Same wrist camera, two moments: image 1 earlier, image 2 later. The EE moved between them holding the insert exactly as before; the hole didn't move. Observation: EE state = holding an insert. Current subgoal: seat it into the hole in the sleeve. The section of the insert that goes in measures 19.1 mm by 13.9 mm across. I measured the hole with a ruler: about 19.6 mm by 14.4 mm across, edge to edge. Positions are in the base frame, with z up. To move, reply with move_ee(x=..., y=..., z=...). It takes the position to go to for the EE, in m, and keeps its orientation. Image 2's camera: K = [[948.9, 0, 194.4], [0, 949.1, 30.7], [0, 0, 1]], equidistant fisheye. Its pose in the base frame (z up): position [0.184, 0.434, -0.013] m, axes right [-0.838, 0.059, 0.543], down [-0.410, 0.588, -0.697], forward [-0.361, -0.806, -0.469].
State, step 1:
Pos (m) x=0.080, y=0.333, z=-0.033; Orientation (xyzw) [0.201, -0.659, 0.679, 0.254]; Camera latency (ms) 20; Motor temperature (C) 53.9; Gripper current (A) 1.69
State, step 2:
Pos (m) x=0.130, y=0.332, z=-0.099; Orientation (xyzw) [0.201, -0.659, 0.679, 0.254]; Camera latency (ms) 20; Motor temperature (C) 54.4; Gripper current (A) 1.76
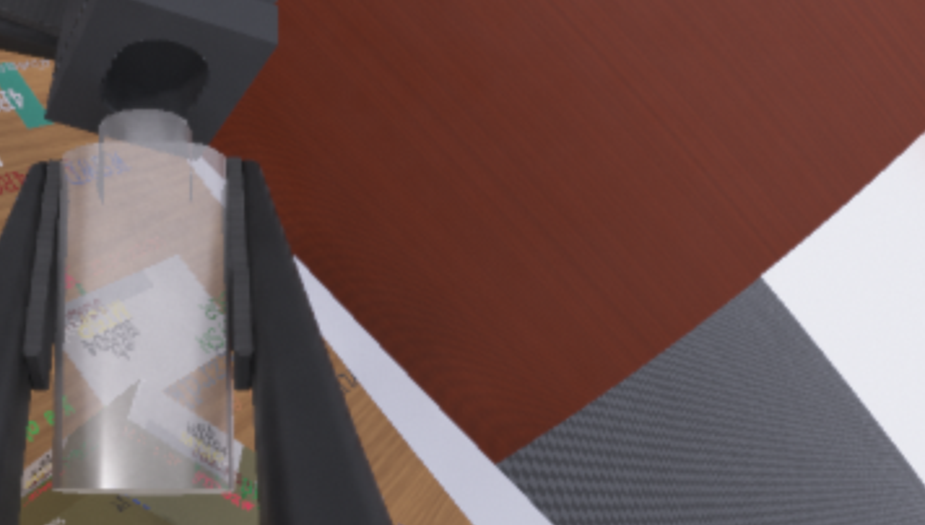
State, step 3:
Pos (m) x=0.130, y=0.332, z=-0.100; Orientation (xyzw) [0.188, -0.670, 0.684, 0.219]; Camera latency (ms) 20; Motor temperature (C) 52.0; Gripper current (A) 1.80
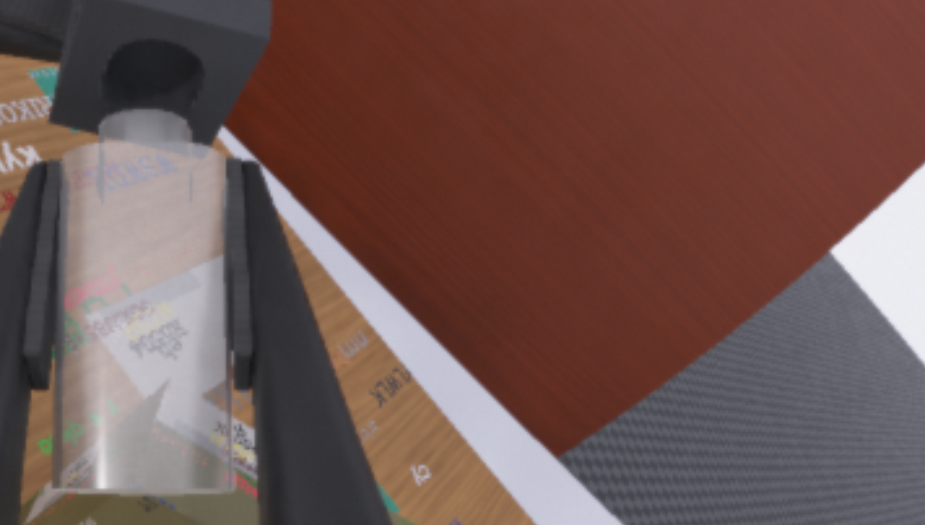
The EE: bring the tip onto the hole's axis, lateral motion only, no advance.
move_ee(x=0.133, y=0.333, z=-0.095)
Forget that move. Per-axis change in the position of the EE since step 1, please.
x=0.050, y=-0.001, z=-0.067
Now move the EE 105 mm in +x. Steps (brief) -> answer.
Now at x=0.130, y=0.332, z=-0.100
Move by x=0.105, y=0.000, z=0.000
x: 0.130 + 0.105 = 0.235
y: 0.332 + 0.000 = 0.332
z: -0.100 + 0.000 = -0.100
=> move_ee(x=0.235, y=0.332, z=-0.100)
